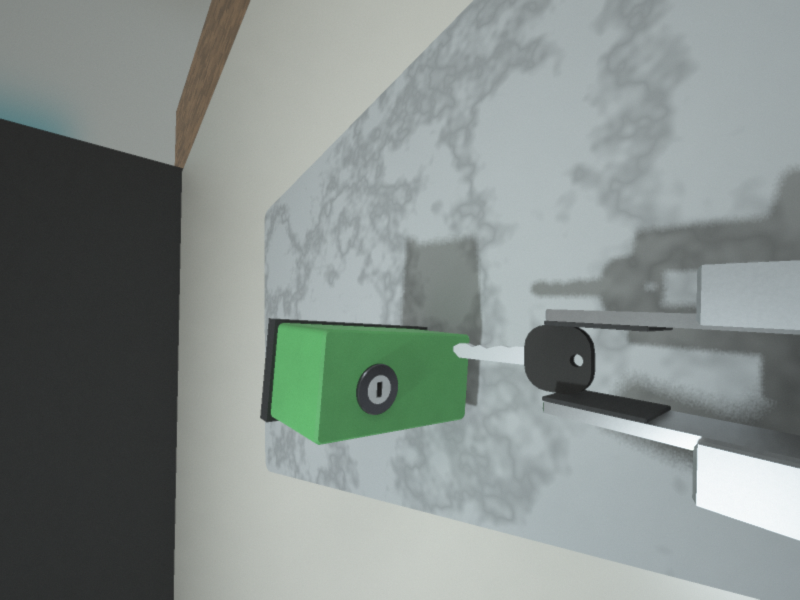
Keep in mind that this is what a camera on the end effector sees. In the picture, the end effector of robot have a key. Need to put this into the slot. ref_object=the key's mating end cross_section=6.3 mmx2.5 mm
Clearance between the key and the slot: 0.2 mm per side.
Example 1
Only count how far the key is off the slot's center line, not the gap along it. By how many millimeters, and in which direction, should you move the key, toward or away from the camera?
11.2 mm toward the camera
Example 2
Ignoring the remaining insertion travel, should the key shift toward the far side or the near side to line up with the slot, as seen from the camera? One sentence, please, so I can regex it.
It should shift toward the near side.
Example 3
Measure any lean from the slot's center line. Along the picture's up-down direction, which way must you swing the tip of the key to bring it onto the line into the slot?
Upward
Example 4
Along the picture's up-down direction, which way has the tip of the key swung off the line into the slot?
Downward
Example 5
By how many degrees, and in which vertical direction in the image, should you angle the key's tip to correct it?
3° up
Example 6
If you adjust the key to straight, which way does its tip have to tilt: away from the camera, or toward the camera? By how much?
Away from the camera, 3 degrees
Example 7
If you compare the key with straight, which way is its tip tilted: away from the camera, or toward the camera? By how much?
Toward the camera, 3 degrees
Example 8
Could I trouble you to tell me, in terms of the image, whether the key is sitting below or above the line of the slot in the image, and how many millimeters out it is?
Above, 23.2 mm
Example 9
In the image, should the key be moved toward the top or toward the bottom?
Bottom
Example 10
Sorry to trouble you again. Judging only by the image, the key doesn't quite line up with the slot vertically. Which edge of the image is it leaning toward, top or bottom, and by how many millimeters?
Top, 23.2 mm
